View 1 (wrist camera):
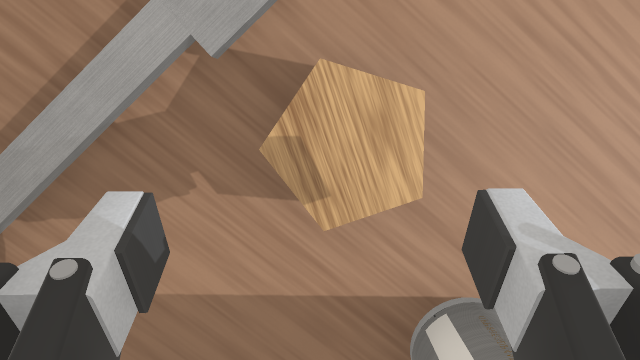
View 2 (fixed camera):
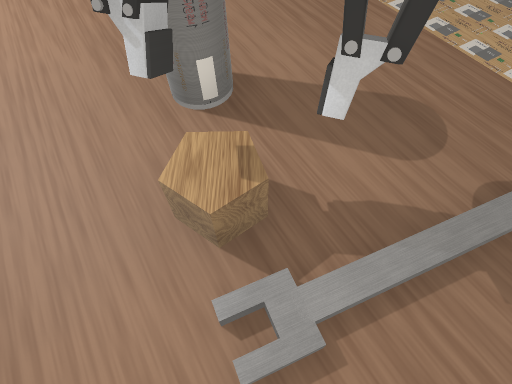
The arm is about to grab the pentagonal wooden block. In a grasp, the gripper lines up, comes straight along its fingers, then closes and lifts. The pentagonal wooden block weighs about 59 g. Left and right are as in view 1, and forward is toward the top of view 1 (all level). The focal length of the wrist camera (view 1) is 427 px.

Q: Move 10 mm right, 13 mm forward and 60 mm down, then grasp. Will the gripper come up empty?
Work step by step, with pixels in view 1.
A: Open fingertips: (240, 145) and (440, 143)
Their height above the table: 25 mm
Way in: clear.
The fingers overlap it by 23 mm from their tips.
Width at the pads: 56 mm
Once gripped, the pads press on it head-on.
Weight: about 59 g
Center of mass: (345, 141)
The pads can hold that.
Answer: No
